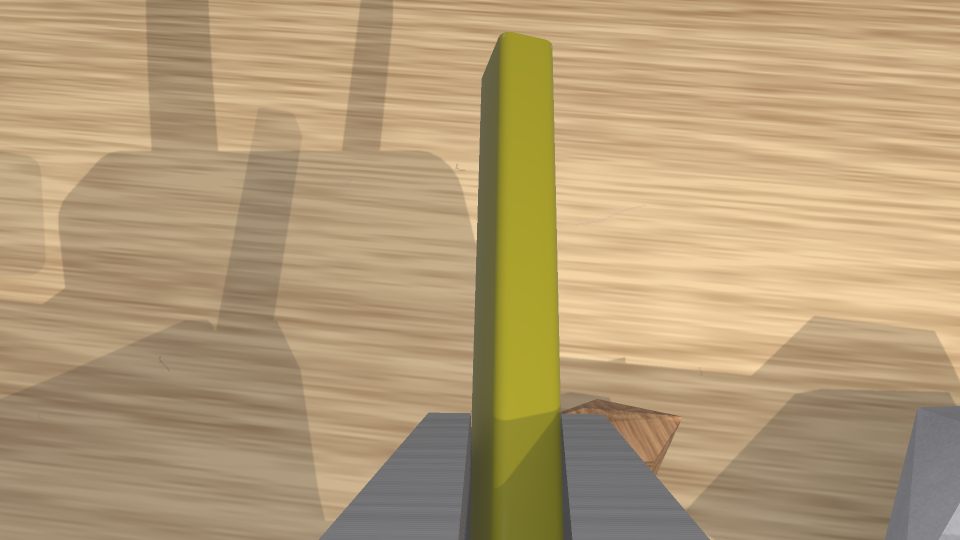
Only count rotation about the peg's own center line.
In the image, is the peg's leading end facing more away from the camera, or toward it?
away
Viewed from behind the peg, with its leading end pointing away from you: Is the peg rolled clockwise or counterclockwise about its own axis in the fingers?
clockwise
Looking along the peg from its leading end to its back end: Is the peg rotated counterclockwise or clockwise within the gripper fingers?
counterclockwise
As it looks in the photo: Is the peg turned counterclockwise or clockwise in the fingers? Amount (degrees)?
clockwise, 17 degrees
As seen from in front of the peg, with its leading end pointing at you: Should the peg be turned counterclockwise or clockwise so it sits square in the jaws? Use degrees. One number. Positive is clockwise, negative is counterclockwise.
17
